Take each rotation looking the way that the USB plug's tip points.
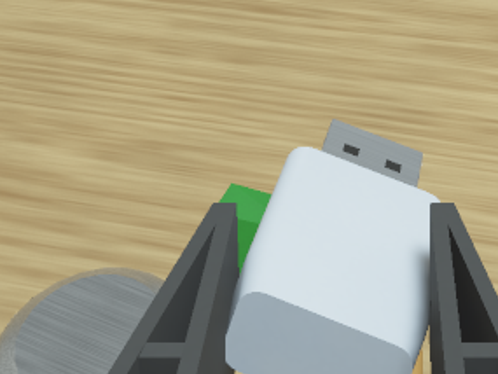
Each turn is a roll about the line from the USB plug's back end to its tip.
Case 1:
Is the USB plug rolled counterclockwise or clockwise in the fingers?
Clockwise
